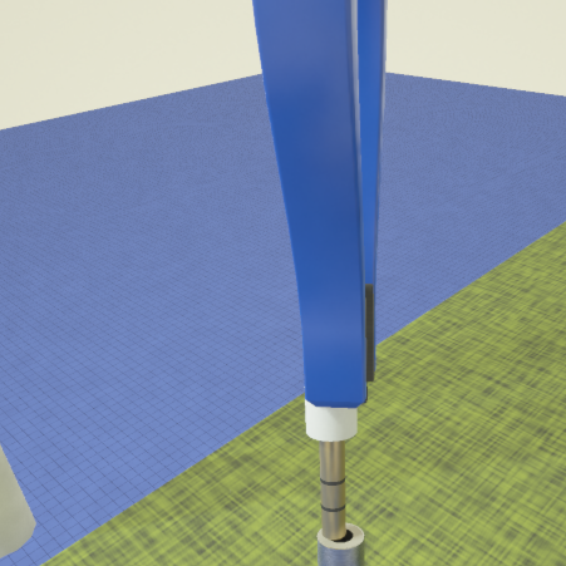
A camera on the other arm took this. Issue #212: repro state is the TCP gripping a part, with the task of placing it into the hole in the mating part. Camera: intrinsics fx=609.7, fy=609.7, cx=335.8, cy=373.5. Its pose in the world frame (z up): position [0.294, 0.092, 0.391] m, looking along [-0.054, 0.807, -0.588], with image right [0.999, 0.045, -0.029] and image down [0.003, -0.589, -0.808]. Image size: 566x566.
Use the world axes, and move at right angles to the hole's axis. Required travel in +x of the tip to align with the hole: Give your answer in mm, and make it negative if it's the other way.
2
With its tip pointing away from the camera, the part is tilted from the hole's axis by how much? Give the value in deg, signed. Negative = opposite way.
0
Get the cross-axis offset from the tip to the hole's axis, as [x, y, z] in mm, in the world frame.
[1.7, 0.3, -0.1]
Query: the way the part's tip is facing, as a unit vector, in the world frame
[0.00, -0.30, -0.95]
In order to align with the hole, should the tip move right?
Yes
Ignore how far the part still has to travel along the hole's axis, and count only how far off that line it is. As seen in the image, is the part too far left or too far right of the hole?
Too far left
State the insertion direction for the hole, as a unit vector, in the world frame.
[0.00, -0.30, -0.96]
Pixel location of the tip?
[334, 535]
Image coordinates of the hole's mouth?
[340, 535]
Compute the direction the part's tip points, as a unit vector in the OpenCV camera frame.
[0.02, 0.95, 0.32]
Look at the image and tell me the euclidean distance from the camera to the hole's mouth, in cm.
16.5 cm
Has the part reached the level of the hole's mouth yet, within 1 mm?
Yes
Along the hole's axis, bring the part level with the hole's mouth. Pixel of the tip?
[334, 536]
